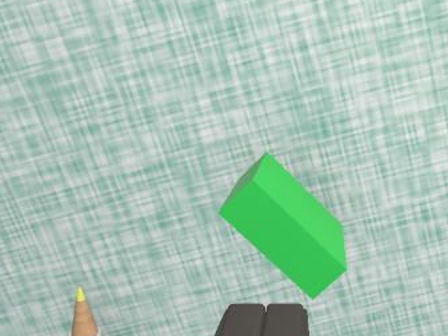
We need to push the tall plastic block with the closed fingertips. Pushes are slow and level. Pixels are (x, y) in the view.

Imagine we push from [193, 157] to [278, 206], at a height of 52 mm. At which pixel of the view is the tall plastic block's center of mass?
[288, 219]

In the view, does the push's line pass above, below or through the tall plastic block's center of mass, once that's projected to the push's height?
Above it

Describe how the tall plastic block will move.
It slides, and turns clockwise by about 10° (seen from above).
